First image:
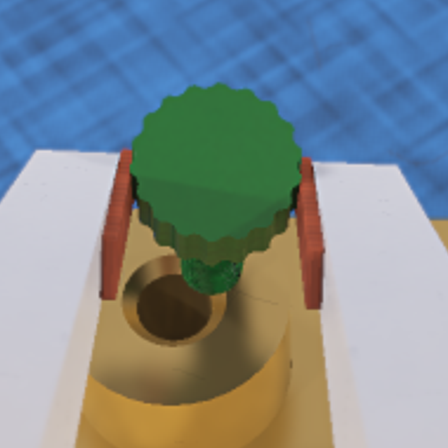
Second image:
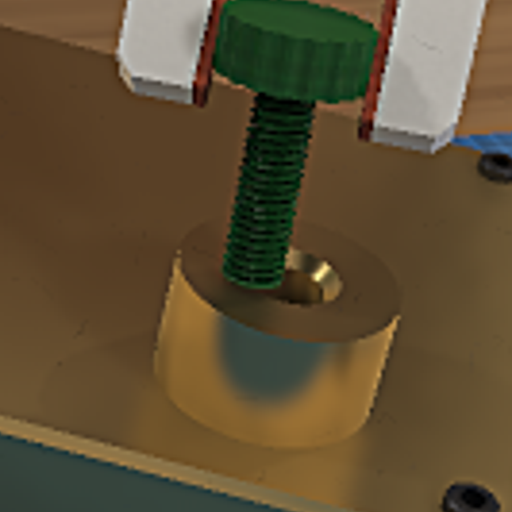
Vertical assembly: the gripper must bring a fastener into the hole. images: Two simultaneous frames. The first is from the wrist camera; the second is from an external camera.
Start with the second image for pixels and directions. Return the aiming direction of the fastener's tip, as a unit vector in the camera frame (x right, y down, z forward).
[-0.17, 0.94, 0.29]

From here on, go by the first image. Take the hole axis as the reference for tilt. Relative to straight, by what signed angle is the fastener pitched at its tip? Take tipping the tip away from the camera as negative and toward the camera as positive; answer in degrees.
-11°

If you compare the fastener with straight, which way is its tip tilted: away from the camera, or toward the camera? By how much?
Away from the camera, 11 degrees

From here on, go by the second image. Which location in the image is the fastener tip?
(251, 277)

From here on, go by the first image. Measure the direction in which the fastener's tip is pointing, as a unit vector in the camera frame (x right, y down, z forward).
[0.02, 0.50, 0.87]

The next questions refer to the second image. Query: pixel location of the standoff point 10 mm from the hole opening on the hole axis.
(314, 186)

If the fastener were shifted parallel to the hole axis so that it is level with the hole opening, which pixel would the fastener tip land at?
(249, 283)

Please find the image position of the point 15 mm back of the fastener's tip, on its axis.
(280, 126)

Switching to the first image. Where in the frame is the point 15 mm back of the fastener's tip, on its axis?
(214, 207)

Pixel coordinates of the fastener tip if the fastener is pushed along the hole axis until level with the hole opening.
(212, 270)

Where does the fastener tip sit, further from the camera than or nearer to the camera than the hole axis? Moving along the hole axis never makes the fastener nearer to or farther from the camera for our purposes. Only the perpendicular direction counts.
further

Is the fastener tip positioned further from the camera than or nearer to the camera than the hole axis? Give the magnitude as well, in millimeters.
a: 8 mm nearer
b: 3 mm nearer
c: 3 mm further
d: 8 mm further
c

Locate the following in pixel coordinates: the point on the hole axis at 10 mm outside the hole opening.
(167, 243)

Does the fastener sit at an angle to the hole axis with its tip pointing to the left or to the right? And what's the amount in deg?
2° left

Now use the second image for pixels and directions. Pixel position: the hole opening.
(290, 275)

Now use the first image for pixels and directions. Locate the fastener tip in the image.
(211, 266)

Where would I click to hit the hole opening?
(173, 299)

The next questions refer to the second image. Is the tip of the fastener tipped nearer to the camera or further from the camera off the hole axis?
nearer

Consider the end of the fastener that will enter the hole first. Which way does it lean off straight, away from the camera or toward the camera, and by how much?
Toward the camera, 10°
